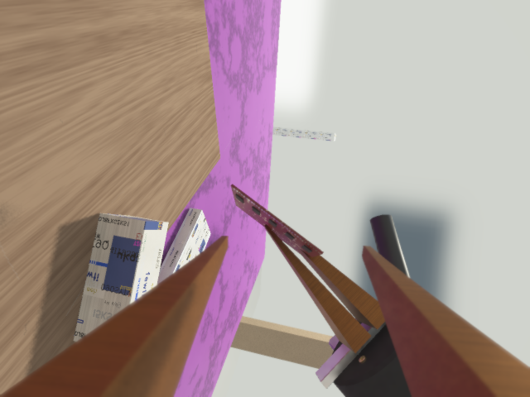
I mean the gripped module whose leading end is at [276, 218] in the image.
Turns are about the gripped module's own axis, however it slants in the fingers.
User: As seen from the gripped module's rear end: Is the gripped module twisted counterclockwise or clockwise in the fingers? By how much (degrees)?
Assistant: clockwise, 11 degrees
